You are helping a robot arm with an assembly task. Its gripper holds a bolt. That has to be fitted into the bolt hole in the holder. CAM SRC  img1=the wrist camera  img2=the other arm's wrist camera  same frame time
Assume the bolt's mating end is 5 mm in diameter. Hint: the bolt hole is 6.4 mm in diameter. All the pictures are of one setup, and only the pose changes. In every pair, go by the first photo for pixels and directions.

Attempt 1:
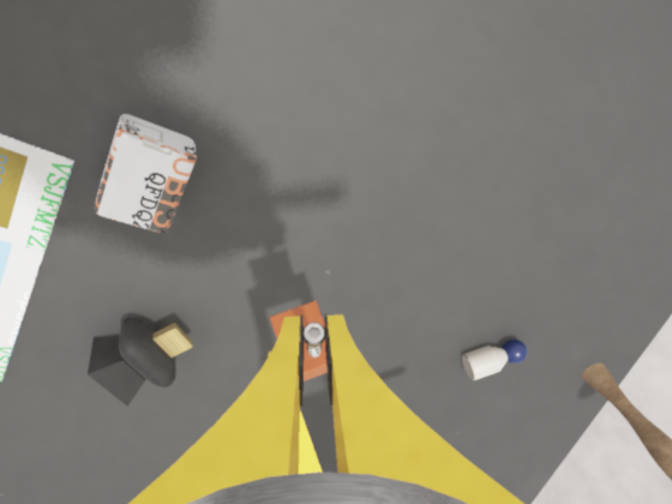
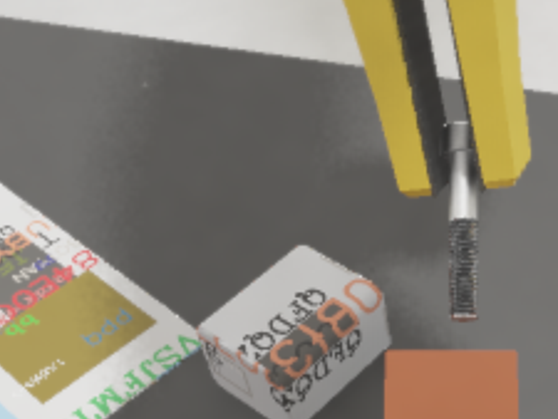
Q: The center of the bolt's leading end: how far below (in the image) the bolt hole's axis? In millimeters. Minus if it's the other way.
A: +3
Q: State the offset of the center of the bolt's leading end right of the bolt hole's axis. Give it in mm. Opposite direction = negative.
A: 0
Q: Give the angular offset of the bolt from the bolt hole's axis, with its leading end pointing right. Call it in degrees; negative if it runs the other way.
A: 0
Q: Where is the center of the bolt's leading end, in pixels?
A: [314, 351]
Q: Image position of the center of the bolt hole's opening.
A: [314, 347]
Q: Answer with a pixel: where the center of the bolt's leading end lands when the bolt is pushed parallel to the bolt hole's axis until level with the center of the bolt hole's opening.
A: [314, 354]

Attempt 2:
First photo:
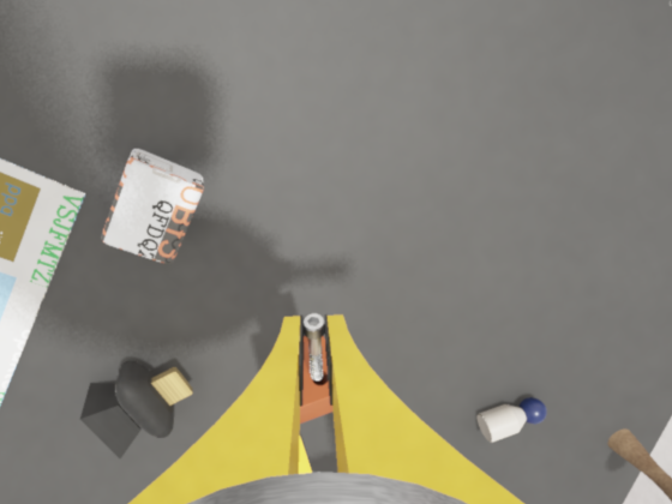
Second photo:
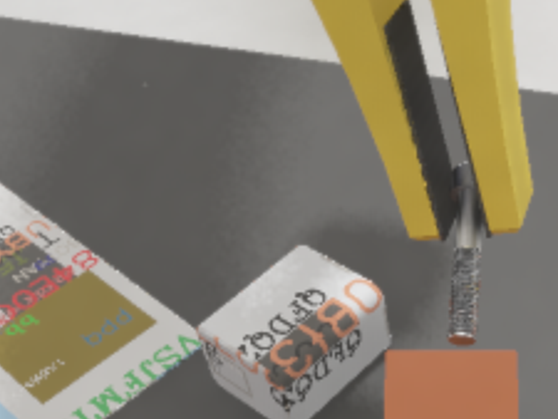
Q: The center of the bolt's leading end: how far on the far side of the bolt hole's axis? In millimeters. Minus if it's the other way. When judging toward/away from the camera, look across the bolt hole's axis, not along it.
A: 0
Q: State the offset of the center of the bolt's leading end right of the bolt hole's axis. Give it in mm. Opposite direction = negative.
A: -1
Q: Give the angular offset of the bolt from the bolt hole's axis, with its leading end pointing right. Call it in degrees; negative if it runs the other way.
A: 0
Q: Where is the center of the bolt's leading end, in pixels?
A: [316, 375]
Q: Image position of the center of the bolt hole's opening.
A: [320, 377]
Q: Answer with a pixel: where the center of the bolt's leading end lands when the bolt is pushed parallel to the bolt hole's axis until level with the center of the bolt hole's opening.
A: [317, 377]

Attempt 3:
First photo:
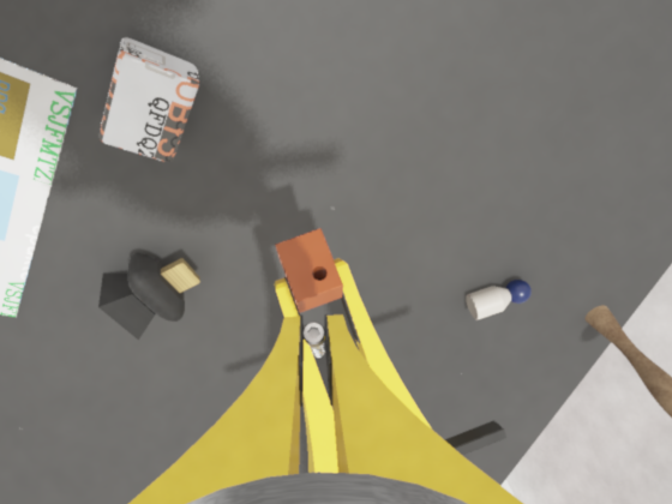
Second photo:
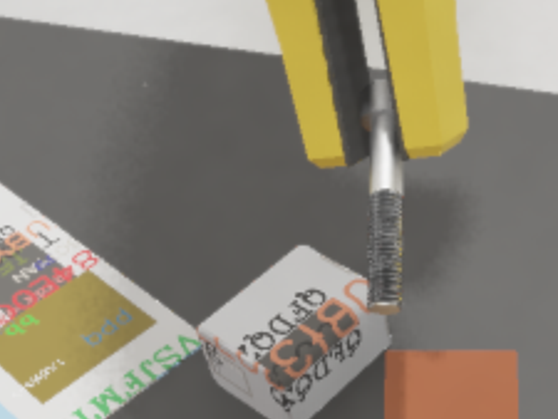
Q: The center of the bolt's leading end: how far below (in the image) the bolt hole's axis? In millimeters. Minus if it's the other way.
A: +33
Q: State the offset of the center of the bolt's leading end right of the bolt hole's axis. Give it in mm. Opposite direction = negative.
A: -1
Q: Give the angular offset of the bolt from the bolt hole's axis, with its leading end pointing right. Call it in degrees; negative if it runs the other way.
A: +2
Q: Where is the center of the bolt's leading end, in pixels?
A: [318, 351]
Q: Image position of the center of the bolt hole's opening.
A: [319, 273]
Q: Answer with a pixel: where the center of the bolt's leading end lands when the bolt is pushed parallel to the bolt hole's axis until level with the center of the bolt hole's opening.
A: [318, 352]

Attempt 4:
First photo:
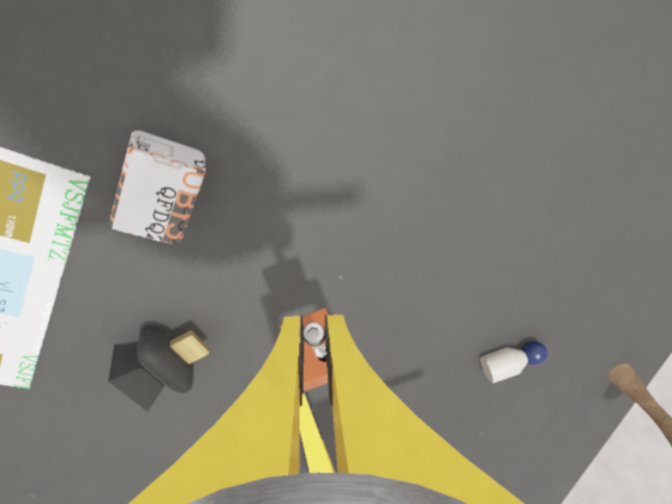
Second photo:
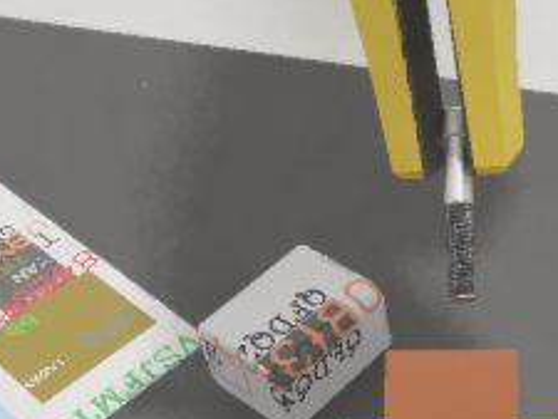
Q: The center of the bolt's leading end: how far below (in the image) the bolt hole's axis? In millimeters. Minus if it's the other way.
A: 0
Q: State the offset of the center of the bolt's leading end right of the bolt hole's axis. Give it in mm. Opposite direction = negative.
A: -1
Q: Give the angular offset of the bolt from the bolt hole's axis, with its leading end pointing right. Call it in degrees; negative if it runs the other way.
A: +1
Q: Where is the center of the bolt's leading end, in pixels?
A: [320, 351]
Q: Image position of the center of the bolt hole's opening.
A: [324, 354]
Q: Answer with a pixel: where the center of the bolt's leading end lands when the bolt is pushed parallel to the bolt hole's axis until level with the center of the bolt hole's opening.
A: [321, 355]
